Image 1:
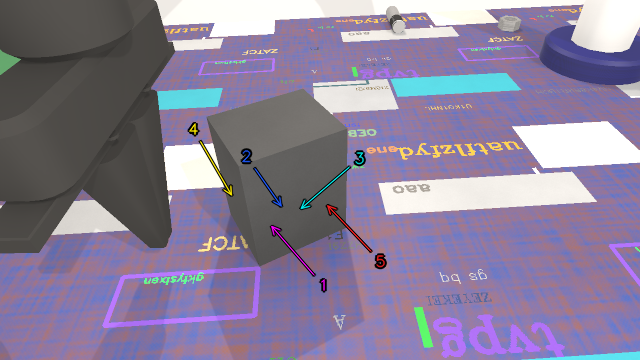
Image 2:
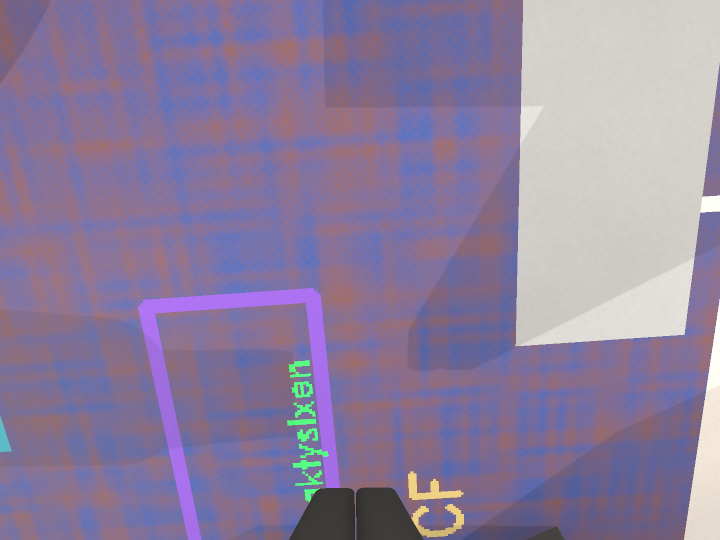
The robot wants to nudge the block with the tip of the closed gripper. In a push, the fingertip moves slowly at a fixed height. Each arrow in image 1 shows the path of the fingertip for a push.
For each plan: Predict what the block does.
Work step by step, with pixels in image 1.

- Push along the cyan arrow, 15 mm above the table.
Center of mass: (281, 176)
Path: (349, 167) to (301, 208)
Looking along the push, its line passes 11 mm left of the center of mass.
Pushing on the left turns it clockwise.
Answer: It slides, and turns clockwise by about 30° (seen from above).
